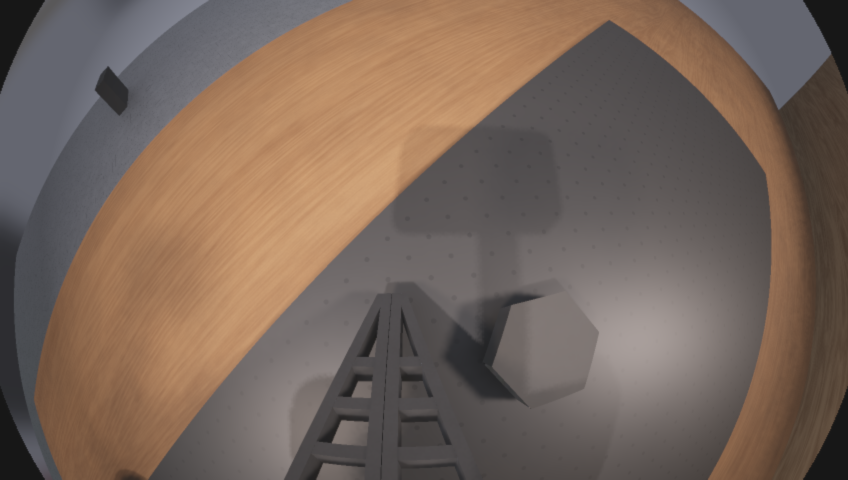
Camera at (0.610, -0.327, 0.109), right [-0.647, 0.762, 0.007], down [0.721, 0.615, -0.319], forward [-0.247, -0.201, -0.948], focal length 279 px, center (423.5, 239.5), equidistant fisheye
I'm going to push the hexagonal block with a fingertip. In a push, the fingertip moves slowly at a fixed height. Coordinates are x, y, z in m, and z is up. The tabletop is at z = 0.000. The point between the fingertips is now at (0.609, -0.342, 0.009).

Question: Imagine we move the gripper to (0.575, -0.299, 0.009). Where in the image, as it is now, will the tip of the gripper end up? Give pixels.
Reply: (538, 303)

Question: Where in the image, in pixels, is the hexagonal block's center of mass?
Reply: (542, 348)

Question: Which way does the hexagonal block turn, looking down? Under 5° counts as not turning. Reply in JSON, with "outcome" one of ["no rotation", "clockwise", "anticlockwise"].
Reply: {"outcome": "clockwise"}

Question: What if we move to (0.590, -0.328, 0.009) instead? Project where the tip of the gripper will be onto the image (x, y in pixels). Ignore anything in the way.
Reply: (455, 287)
